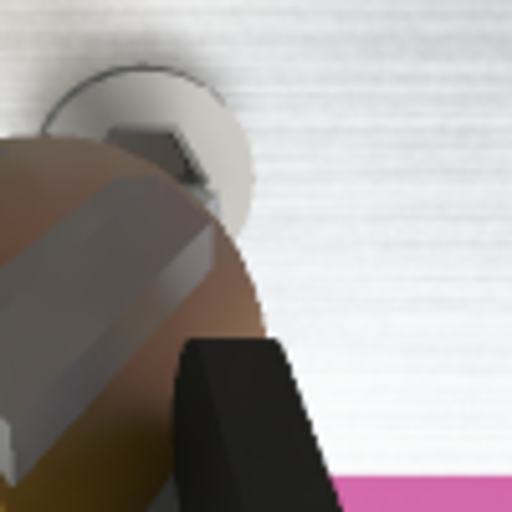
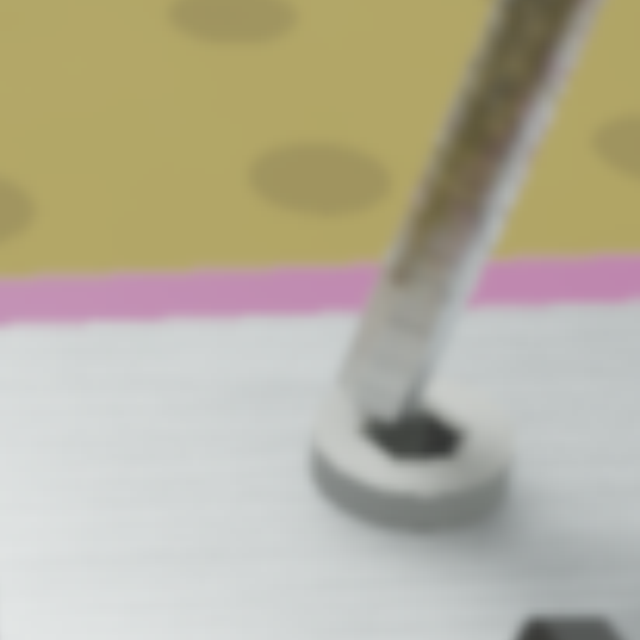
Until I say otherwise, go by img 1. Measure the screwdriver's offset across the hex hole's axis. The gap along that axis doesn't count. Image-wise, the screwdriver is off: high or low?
Low

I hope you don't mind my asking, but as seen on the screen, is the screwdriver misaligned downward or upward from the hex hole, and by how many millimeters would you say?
Downward, 2.6 mm

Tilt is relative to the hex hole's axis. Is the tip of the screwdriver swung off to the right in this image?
Yes.

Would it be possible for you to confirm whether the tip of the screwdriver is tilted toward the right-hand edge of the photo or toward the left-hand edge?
It is tilted toward the right-hand edge.

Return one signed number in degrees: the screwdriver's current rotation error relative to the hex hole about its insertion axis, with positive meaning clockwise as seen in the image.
19

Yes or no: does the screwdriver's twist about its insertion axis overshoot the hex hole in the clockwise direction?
Yes

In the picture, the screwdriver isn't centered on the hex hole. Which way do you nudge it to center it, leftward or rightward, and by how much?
Leftward, 2.3 mm
